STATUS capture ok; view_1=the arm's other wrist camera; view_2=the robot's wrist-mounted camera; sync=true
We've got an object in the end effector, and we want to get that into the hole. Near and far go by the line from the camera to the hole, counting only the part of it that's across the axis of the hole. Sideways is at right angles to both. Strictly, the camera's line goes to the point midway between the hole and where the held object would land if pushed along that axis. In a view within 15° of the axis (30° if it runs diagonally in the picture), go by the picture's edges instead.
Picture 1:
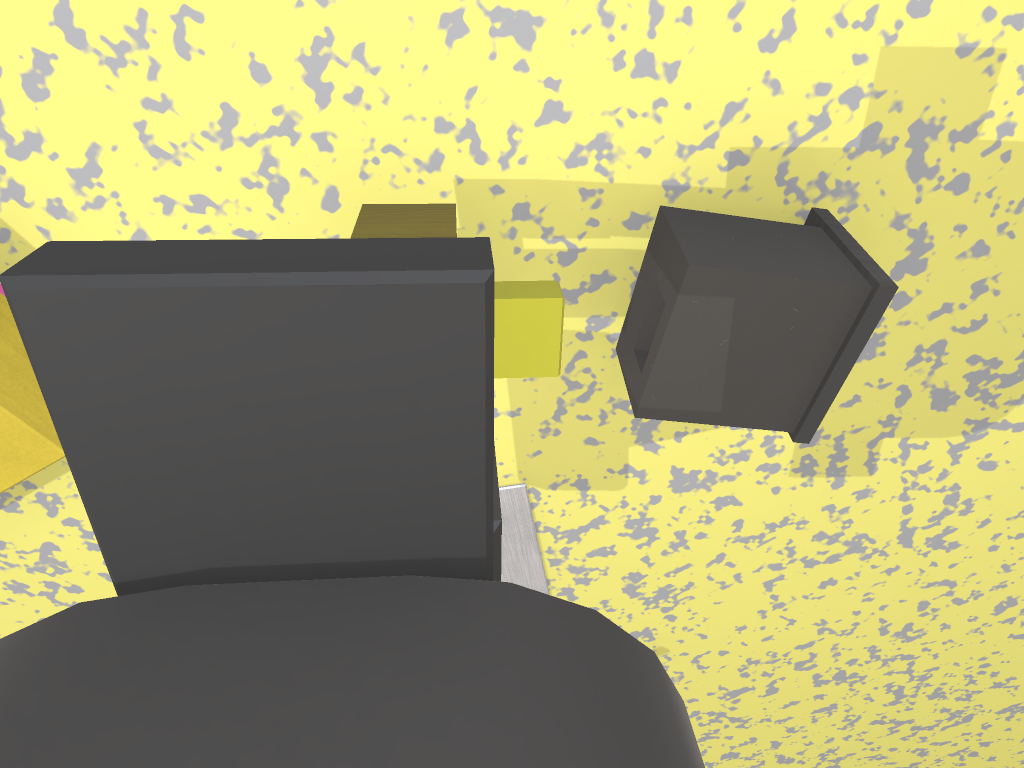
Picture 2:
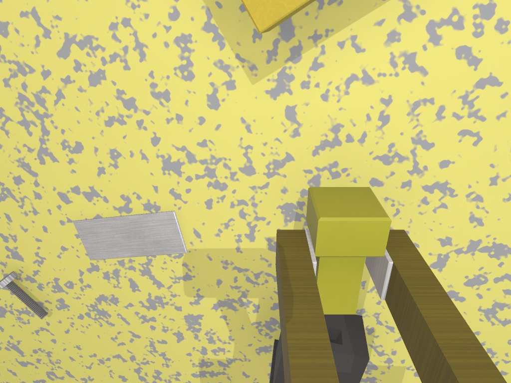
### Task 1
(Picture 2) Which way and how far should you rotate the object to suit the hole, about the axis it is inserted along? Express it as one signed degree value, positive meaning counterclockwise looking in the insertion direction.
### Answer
-8°
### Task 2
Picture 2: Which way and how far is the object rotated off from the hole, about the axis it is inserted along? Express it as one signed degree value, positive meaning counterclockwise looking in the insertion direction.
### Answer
+8°
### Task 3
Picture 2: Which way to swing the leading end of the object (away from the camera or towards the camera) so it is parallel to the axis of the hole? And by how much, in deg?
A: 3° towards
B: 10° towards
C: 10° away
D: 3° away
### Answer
A
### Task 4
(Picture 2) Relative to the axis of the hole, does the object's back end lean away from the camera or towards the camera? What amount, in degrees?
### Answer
Towards, 3°
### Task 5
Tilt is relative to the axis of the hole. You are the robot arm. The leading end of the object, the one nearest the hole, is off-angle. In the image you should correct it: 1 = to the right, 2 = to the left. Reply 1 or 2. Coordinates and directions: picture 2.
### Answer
2
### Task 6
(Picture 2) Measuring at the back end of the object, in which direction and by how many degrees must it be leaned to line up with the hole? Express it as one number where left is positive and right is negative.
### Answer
-7°
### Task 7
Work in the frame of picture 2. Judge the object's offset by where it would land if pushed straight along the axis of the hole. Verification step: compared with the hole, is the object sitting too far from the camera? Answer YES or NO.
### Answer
NO
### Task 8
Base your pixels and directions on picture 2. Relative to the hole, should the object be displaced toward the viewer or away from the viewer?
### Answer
Away from the viewer
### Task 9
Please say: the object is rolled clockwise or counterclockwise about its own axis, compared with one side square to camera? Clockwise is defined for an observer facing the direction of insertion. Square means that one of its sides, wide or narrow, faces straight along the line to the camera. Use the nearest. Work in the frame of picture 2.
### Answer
Counterclockwise
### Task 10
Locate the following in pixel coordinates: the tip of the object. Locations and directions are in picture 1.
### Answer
(559, 328)
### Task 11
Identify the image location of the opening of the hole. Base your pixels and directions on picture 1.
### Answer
(648, 327)
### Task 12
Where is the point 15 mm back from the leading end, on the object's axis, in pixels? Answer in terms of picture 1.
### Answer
(499, 330)
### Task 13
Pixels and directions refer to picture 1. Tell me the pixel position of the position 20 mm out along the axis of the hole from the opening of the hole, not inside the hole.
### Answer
(572, 319)
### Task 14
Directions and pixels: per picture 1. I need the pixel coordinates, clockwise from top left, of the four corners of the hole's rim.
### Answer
(656, 280), (665, 303), (641, 373), (633, 349)
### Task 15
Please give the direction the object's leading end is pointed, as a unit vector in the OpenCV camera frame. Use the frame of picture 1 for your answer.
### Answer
[1.00, -0.02, 0.08]
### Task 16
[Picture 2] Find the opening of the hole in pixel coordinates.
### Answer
(323, 333)
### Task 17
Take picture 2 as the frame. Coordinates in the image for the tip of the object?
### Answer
(332, 307)
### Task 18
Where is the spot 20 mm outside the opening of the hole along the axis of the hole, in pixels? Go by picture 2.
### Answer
(331, 306)
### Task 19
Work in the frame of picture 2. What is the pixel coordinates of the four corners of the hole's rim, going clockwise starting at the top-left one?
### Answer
(304, 321), (341, 329), (342, 344), (303, 336)
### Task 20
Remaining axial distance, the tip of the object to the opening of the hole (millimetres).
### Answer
23 mm
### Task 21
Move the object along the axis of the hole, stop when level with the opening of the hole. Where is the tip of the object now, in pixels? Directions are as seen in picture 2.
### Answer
(322, 338)
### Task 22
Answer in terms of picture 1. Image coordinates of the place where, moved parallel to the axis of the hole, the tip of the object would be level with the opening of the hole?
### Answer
(651, 338)
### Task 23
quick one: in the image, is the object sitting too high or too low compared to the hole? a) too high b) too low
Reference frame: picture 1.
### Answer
b
